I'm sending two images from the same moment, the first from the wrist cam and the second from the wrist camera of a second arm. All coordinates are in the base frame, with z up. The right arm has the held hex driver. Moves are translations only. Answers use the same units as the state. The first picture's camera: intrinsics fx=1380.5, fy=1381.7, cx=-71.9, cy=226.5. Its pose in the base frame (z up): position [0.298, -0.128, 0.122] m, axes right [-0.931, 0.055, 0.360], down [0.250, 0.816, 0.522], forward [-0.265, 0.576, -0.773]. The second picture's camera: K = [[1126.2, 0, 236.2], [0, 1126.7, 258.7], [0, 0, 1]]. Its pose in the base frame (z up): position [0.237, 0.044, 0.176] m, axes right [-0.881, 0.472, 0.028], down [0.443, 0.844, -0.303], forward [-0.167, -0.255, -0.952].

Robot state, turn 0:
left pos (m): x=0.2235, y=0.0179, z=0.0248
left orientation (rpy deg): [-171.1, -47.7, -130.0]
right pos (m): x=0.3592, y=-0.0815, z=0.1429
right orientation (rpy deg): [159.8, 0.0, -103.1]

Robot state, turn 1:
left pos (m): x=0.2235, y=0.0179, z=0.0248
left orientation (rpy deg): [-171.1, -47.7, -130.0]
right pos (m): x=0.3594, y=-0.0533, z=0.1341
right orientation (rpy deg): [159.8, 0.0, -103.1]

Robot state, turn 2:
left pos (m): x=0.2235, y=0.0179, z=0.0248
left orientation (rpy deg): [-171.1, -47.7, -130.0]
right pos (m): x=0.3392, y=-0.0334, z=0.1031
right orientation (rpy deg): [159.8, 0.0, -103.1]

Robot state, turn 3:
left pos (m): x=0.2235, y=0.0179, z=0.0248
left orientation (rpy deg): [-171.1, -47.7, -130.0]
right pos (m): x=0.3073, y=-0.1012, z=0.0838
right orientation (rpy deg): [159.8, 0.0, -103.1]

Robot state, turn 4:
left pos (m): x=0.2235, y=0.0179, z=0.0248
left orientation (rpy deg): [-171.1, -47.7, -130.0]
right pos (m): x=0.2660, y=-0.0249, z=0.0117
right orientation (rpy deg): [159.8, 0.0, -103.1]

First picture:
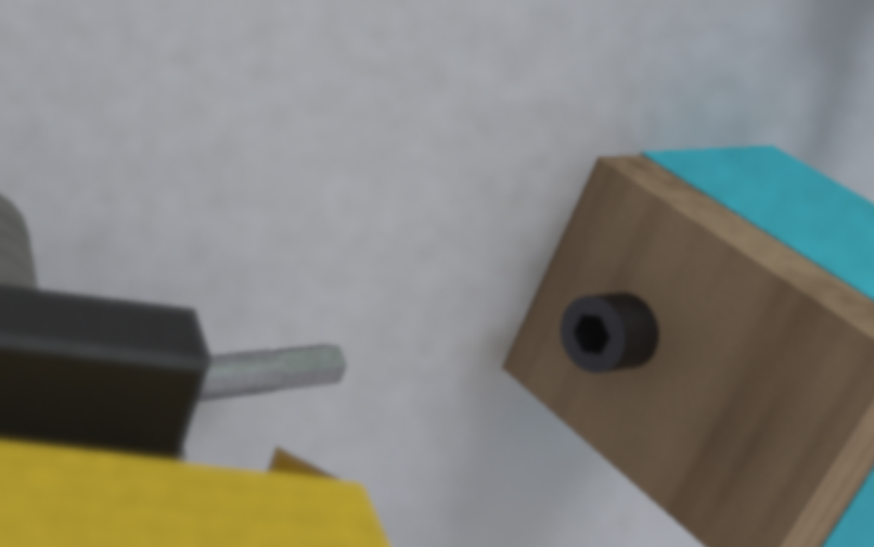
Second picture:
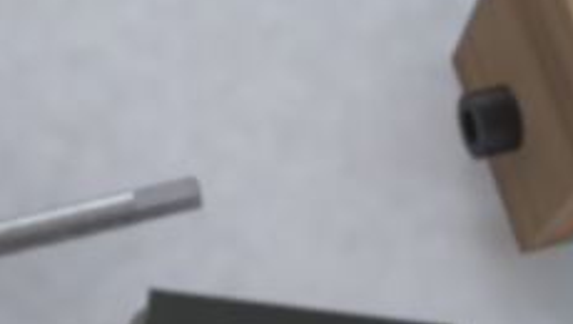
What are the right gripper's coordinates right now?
x=0.2660, y=-0.0249, z=0.0117
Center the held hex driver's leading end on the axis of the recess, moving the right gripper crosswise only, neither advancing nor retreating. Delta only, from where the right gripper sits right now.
x=0.0000, y=0.0002, z=0.0002
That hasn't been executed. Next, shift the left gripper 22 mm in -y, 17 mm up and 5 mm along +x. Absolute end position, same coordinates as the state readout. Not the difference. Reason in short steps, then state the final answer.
Now at x=0.2235, y=0.0179, z=0.0248
Move by x=0.0050, y=-0.0220, z=0.0170
x: 0.2235 + 0.0050 = 0.2285
y: 0.0179 - 0.0220 = -0.0041
z: 0.0248 + 0.0170 = 0.0418
Answer: x=0.2285, y=-0.0041, z=0.0418
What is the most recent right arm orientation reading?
[159.8, 0.0, -103.1]
